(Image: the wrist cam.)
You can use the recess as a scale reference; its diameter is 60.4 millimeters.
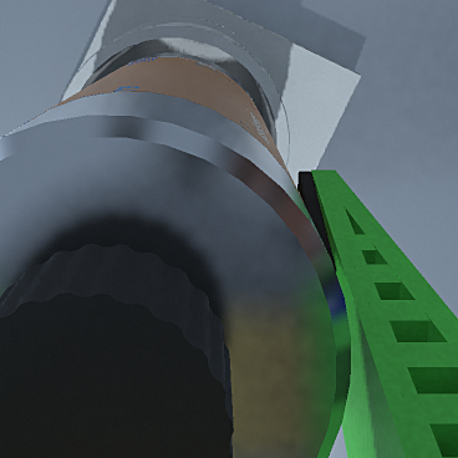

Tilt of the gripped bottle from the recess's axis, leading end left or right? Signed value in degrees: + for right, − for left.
0
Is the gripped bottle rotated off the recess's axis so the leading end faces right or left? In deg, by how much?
0°
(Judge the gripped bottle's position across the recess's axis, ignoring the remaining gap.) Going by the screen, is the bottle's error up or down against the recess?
The error is down on the screen.
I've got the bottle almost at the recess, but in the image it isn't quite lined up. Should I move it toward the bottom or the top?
top
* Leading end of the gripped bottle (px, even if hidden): (171, 145)
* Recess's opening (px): (171, 142)
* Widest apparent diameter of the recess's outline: 210 px
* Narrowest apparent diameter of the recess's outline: 207 px
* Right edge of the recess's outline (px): (277, 142)
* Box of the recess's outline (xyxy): [66, 37, 276, 246]
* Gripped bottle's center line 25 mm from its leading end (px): (165, 165)
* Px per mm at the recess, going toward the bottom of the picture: 3.5
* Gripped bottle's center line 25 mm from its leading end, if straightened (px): (166, 165)
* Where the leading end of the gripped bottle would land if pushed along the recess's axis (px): (171, 145)
